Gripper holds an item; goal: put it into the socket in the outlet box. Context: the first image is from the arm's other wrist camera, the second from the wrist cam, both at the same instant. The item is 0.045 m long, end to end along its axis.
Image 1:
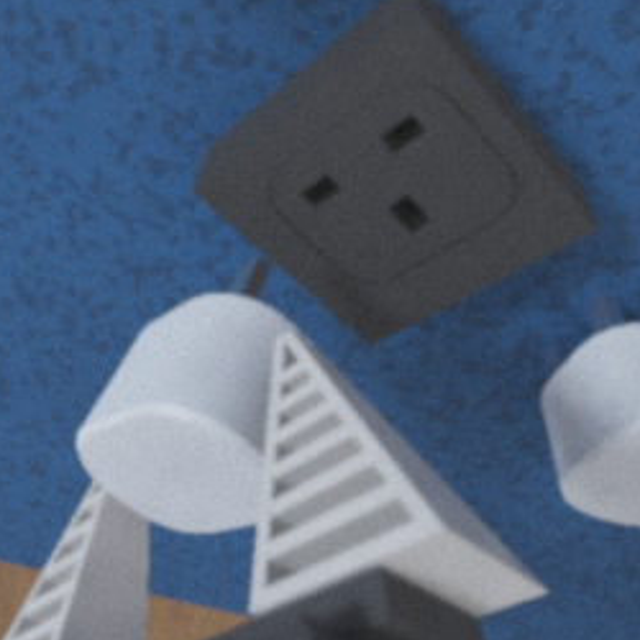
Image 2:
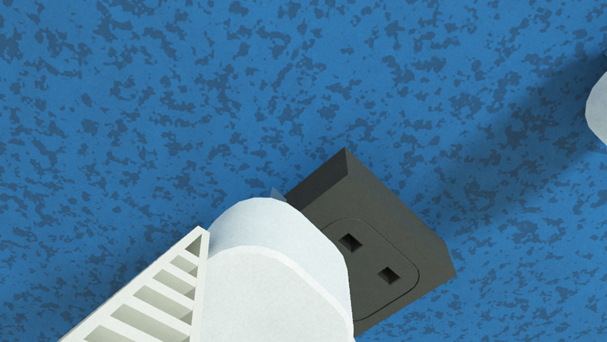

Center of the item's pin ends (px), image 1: (253, 311)
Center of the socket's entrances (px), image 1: (389, 193)
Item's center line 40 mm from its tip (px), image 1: (184, 457)
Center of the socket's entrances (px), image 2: (350, 273)
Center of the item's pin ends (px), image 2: (278, 237)
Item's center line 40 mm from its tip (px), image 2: (267, 315)
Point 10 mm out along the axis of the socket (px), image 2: (352, 292)
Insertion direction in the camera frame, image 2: [0.01, -0.53, 0.85]
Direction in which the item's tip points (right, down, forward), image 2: [0.02, -0.35, 0.93]
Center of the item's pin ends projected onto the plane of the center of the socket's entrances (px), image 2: (280, 212)
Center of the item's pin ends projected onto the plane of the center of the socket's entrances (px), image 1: (261, 272)

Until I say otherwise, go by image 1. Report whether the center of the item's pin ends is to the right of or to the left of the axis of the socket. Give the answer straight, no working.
Left

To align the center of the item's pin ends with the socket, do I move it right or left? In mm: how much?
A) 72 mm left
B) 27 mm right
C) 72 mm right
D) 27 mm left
B

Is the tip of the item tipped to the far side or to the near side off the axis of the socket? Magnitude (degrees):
Near side, 1°

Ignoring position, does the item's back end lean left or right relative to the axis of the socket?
Left

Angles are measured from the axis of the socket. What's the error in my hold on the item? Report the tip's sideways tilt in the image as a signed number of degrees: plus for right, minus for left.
11°

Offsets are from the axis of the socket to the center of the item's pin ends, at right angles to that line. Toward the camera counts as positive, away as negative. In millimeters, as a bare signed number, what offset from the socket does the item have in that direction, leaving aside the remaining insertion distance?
-26

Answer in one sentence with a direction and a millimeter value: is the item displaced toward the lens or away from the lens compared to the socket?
It is displaced 26 mm away from the lens.
